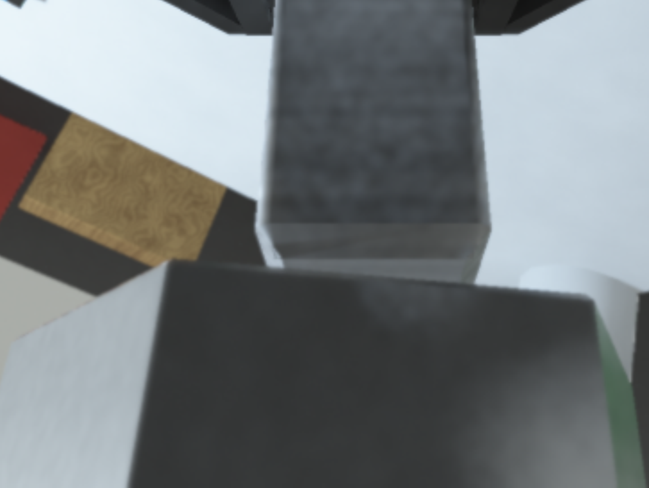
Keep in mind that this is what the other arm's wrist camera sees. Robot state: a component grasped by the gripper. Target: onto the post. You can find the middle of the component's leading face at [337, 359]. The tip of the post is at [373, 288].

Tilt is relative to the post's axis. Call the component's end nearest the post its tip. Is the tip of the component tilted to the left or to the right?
The tip is tilted to the right.
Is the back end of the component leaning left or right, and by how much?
Left, 2°
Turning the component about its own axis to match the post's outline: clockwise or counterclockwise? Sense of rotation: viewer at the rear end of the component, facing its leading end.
Counterclockwise
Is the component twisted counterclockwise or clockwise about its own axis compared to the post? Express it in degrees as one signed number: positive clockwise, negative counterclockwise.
10
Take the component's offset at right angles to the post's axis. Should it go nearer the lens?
No
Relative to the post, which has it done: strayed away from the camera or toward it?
toward
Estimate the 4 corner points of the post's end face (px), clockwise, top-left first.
[273, 257], [473, 257], [456, 314], [290, 314]
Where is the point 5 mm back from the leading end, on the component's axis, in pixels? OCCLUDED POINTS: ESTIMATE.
[331, 470]
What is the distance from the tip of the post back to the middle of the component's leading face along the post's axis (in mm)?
4.9
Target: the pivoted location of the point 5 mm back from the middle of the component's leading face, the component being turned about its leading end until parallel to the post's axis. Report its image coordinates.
[334, 469]
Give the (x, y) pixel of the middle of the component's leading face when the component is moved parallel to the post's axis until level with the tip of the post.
[339, 264]
